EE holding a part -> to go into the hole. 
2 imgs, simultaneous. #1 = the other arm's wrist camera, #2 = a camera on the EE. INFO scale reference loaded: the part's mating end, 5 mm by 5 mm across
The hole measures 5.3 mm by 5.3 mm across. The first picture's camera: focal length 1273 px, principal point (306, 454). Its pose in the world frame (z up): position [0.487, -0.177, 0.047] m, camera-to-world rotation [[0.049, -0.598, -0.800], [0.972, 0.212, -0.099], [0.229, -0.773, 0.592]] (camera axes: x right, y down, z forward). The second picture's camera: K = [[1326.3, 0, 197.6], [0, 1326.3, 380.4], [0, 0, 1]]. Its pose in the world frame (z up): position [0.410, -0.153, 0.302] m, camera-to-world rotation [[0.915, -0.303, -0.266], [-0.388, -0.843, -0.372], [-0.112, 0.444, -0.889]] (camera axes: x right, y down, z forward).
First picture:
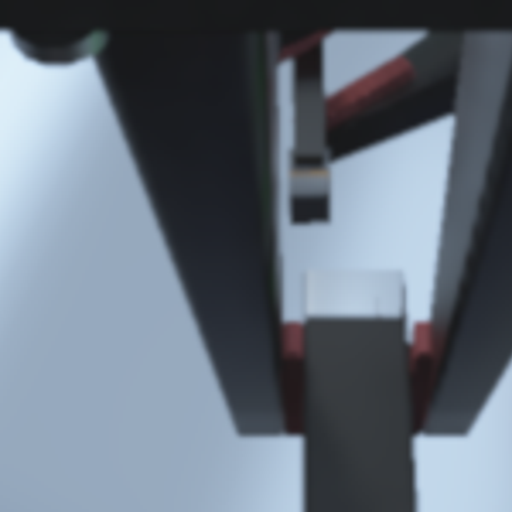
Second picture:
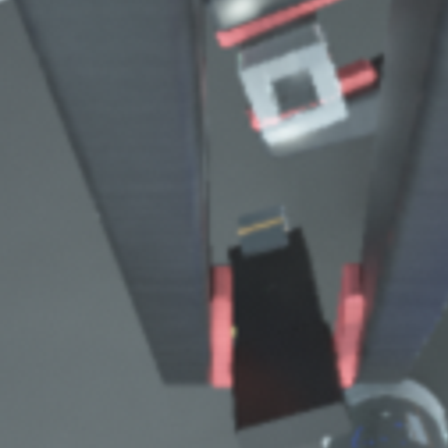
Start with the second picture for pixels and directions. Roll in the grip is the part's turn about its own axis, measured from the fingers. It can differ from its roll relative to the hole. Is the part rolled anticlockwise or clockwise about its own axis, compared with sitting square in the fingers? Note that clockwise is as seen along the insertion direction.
Anticlockwise

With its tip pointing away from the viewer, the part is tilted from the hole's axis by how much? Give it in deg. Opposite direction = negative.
0

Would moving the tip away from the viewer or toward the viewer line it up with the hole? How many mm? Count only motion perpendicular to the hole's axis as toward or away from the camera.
Toward, 5.7 mm

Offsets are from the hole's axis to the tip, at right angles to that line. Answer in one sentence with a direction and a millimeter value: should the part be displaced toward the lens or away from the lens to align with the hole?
It should be displaced 5.7 mm toward the lens.
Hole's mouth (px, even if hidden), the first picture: (352, 303)
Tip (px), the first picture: (309, 210)
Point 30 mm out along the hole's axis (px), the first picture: (347, 111)
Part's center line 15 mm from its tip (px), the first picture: (309, 124)
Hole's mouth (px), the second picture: (294, 94)
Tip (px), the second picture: (265, 227)
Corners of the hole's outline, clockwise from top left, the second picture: (266, 83), (308, 68), (321, 106), (280, 120)
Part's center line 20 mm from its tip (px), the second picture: (279, 329)
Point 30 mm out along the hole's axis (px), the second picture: (318, 221)
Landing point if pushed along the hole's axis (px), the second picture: (255, 143)
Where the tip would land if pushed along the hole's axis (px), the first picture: (310, 342)
